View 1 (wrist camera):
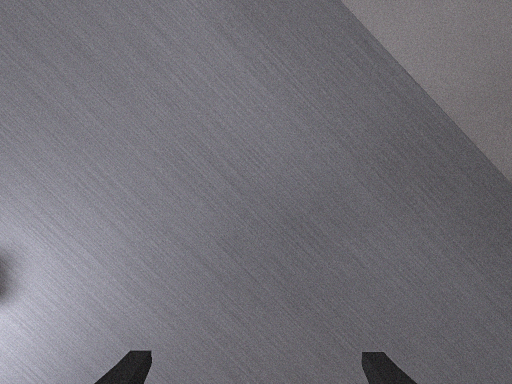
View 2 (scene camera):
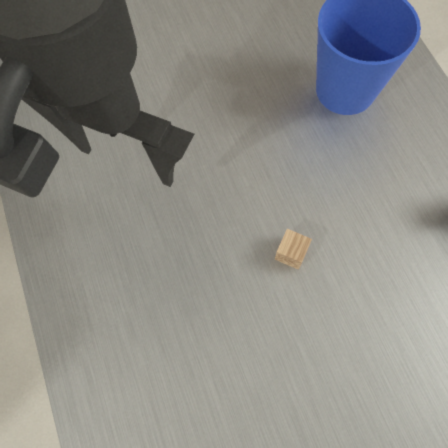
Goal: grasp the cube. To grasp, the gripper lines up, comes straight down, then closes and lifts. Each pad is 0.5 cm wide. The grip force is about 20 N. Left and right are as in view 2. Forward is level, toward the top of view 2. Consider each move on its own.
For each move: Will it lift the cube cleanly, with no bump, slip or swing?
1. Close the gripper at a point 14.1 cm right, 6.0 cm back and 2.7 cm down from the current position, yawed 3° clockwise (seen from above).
No.
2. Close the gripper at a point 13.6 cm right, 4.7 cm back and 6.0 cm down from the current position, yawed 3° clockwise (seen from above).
No.
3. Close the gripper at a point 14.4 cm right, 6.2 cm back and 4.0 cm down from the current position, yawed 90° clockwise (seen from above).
Yes.
